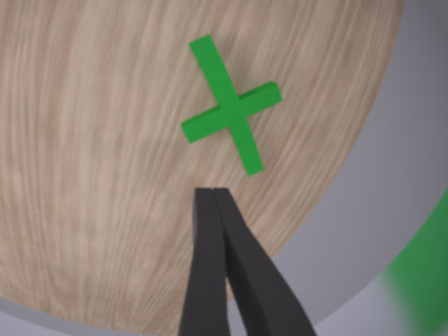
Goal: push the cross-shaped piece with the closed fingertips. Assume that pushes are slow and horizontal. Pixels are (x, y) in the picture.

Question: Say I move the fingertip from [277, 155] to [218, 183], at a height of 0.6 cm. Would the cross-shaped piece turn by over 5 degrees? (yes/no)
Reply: yes
